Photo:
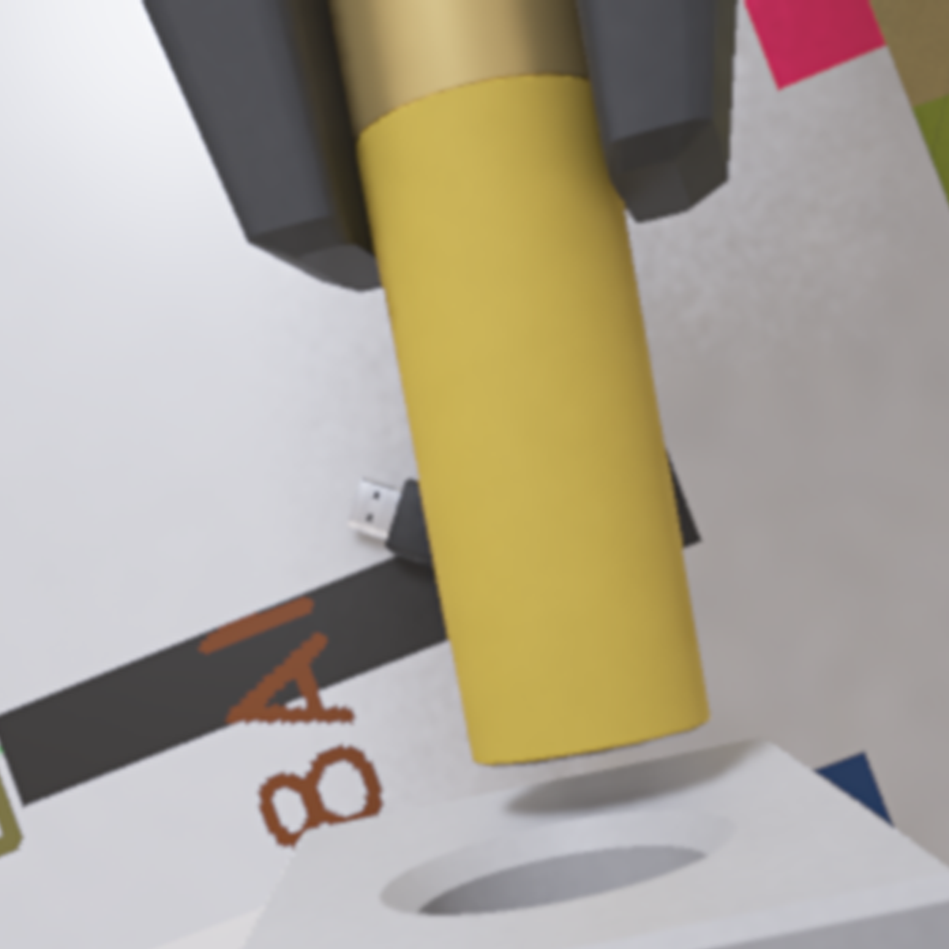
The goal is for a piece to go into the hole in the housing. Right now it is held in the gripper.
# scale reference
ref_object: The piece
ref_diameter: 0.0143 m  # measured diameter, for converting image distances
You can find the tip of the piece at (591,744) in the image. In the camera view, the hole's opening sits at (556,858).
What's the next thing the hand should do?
Swing the piece's tail end 3.0° towards the camera, pivoting on its tip. Shift the piece 3 mm left and 15 mm towards the camera. Then slide it straight in.
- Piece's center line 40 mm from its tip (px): (466,44)
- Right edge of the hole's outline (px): (705,829)
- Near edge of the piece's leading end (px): (596,756)
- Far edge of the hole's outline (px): (553,829)
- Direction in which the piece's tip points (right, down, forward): [0.19, 0.97, 0.13]
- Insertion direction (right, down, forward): [0.21, 0.96, 0.18]
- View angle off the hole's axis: 77.6°

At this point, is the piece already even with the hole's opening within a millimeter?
No
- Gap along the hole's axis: 3 mm
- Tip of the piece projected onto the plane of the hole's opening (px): (601,795)
